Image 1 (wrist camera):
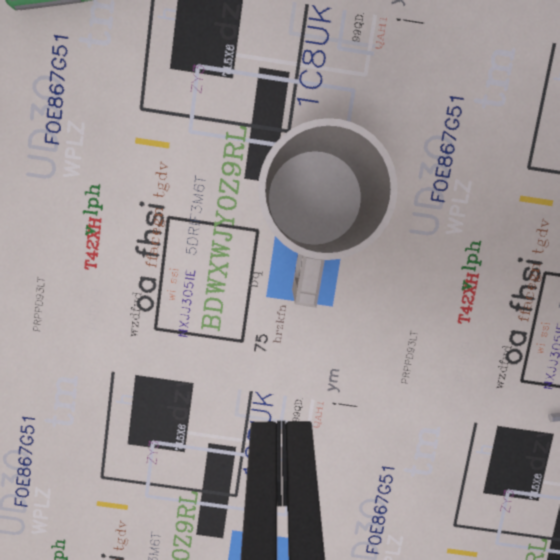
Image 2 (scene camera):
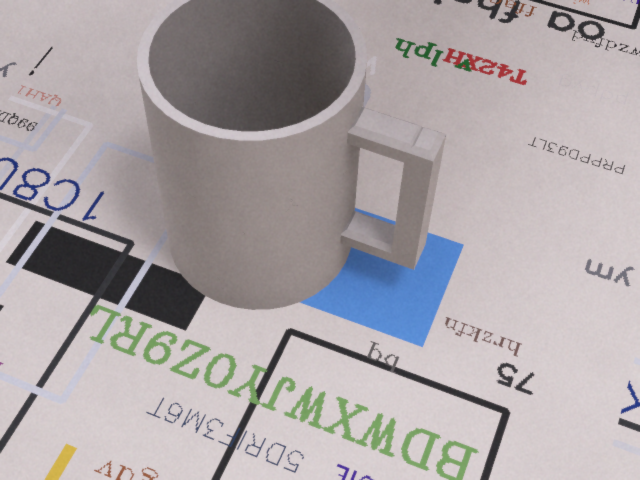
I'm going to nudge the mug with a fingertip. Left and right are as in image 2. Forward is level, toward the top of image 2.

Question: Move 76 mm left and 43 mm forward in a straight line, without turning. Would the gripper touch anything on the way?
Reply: No
